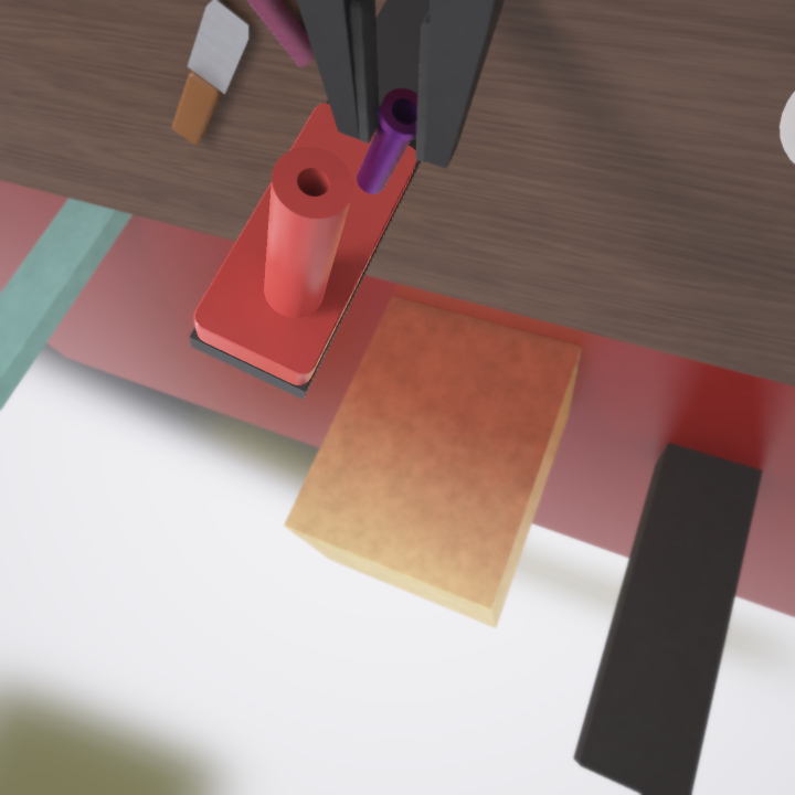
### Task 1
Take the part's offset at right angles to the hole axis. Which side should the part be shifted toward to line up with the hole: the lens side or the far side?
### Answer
the lens side

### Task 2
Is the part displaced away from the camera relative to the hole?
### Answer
Yes

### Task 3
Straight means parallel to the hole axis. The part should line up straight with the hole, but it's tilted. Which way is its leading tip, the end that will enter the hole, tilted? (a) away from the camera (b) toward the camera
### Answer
a

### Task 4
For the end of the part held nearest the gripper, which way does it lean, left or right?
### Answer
right

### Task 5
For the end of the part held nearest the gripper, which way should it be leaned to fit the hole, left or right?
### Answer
left

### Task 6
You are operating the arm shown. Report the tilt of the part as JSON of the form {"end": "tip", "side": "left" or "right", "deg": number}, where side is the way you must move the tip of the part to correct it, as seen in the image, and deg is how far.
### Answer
{"end": "tip", "side": "right", "deg": 4}

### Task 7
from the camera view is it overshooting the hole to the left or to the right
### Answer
to the right
